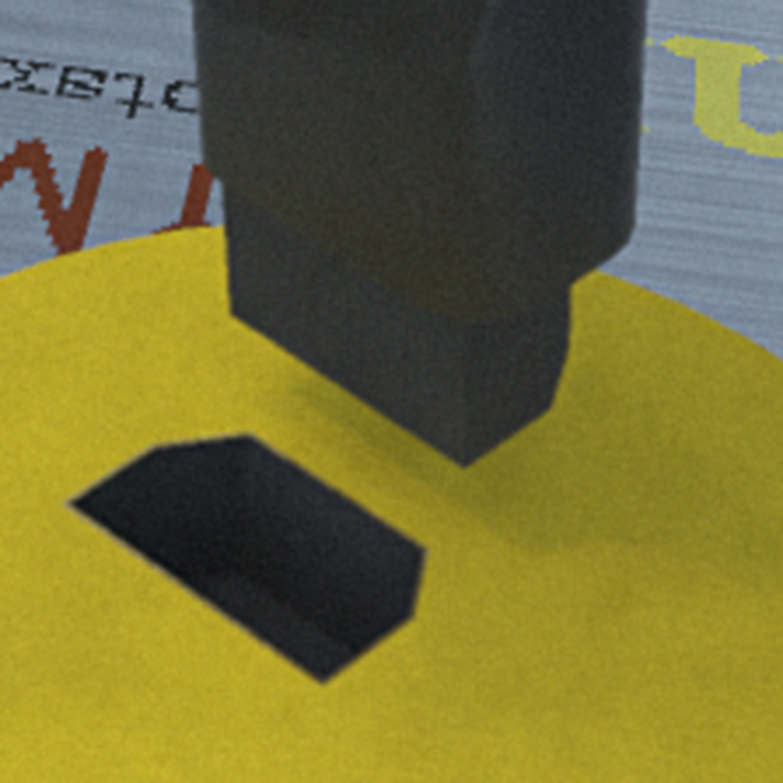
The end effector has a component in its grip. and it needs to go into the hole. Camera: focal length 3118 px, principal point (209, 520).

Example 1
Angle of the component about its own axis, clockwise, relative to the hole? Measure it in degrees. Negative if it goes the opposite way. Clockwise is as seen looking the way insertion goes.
+4
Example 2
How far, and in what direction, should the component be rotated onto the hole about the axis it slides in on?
4 degrees counterclockwise
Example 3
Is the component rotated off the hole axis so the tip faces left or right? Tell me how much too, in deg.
6 degrees right
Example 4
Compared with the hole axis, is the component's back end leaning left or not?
Yes
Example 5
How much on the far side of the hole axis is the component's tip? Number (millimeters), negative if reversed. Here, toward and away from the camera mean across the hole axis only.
+11
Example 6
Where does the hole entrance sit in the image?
(264, 540)
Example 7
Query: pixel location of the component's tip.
(415, 345)
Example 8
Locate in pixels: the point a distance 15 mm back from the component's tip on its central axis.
(414, 162)
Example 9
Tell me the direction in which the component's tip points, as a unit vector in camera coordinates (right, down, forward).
[0.05, 0.72, 0.69]
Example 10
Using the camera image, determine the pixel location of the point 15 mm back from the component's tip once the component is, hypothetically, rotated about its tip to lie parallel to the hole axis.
(440, 160)
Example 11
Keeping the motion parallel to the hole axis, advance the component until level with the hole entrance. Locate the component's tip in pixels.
(401, 446)
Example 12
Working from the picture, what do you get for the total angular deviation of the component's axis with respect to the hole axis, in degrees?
6
